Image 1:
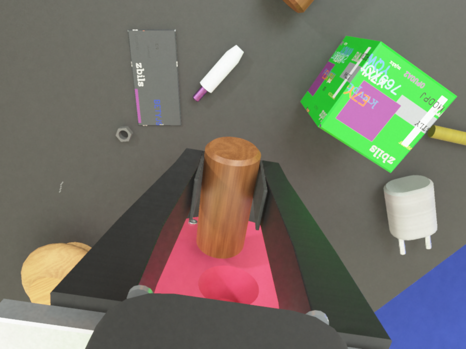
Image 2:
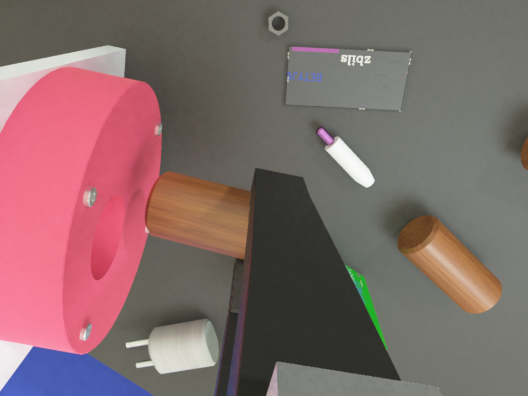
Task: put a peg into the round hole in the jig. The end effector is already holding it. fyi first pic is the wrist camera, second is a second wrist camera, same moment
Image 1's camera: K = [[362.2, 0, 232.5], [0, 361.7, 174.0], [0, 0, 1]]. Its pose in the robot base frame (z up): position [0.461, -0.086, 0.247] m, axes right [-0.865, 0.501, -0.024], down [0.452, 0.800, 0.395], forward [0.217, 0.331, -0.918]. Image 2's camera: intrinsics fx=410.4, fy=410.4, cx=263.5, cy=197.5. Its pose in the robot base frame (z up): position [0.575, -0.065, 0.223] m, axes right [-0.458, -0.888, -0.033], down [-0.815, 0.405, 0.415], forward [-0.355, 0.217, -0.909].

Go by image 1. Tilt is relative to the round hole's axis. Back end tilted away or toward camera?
toward
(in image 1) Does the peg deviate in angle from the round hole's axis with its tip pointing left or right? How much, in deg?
0.8° right
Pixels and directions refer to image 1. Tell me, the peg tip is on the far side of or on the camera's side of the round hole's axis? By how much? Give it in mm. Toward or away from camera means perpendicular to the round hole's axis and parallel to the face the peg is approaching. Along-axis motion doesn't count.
19.5 mm to the far side
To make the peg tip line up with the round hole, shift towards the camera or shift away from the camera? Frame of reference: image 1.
Towards
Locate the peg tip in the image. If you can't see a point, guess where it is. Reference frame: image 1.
(219, 243)
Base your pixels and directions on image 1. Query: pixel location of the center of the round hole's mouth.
(228, 285)
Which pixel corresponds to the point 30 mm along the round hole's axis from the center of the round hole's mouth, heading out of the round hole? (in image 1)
(237, 239)
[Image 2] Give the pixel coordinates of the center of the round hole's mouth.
(109, 236)
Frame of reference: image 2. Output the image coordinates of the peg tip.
(157, 202)
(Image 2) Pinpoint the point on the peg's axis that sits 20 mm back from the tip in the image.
(202, 213)
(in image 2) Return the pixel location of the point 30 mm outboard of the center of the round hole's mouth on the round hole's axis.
(186, 251)
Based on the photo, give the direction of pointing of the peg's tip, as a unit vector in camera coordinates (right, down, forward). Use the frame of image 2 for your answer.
[-0.97, -0.24, 0.10]
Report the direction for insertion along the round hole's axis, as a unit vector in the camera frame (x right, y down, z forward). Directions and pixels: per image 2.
[-0.98, -0.20, -0.05]
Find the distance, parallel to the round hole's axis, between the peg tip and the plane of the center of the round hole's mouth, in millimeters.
12.5 mm
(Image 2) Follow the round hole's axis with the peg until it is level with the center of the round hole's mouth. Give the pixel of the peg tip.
(127, 196)
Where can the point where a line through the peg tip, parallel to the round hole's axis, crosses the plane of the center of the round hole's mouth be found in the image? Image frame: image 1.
(216, 260)
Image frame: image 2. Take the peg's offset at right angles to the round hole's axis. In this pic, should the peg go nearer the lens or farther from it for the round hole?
Nearer
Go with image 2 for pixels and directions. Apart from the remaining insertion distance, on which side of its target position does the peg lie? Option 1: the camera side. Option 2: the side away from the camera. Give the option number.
2
